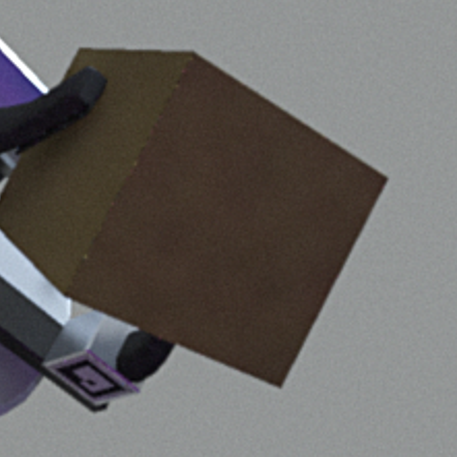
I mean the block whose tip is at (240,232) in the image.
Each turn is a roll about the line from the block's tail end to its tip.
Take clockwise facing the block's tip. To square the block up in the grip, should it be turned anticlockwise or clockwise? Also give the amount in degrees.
Clockwise, 16°
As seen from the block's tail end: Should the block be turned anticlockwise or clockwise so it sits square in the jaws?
Anticlockwise
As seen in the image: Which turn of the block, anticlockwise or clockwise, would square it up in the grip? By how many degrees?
Clockwise, 16°
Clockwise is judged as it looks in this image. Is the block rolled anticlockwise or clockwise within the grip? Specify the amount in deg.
Anticlockwise, 16°
